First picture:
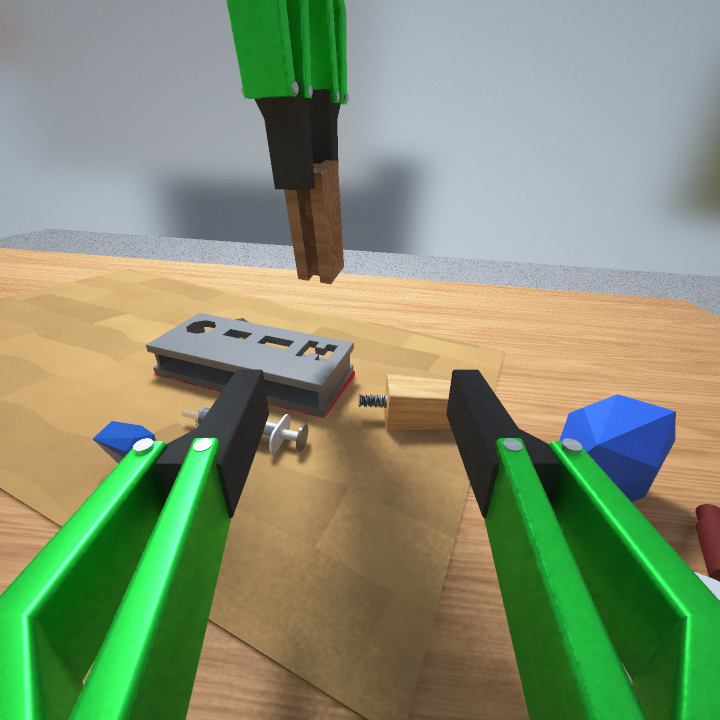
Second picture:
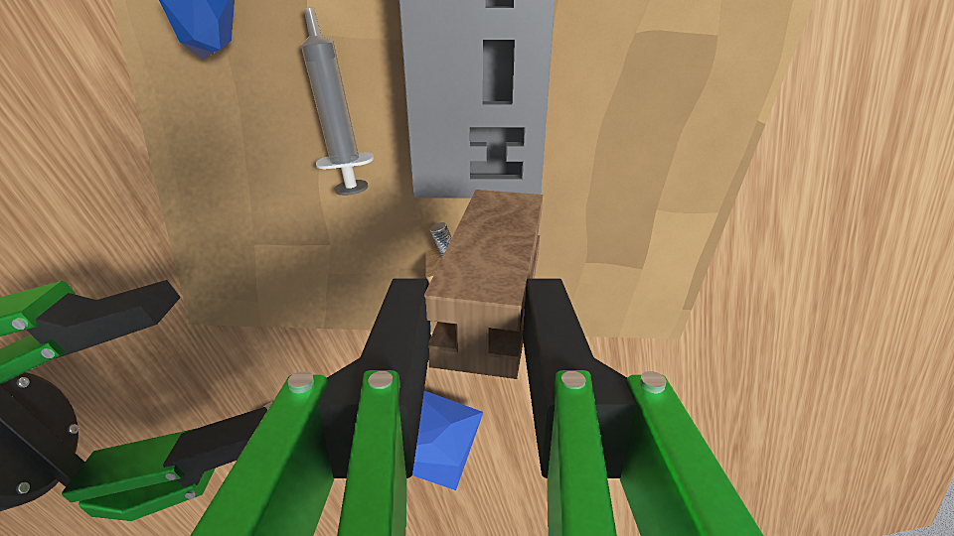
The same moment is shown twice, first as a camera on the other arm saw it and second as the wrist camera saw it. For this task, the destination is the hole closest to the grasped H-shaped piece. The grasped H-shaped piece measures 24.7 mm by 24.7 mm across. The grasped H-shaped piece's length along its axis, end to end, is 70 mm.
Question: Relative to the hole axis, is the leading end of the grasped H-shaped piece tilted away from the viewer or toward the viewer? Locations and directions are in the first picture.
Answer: Away

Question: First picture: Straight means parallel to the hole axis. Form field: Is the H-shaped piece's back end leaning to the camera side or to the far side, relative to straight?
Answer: The back end leans 10° to the camera side.

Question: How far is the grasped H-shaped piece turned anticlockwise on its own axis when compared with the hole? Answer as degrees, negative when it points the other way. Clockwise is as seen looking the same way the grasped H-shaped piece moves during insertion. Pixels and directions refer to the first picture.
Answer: 0

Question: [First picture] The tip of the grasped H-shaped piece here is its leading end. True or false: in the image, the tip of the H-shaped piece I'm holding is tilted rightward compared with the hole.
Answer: True

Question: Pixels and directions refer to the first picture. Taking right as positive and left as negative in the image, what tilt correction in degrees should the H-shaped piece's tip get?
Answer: -4°
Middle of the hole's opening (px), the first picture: (317, 350)
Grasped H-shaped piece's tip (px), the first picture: (321, 273)
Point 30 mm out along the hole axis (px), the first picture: (315, 316)
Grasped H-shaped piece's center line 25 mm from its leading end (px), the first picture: (318, 239)
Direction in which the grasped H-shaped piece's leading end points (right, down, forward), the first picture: [0.03, 0.73, 0.68]
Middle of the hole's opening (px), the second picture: (496, 154)
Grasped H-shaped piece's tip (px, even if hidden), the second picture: (508, 221)
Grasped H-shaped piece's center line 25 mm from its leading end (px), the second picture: (497, 254)
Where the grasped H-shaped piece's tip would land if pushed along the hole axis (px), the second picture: (501, 164)
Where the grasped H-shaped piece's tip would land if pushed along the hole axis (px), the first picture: (324, 350)
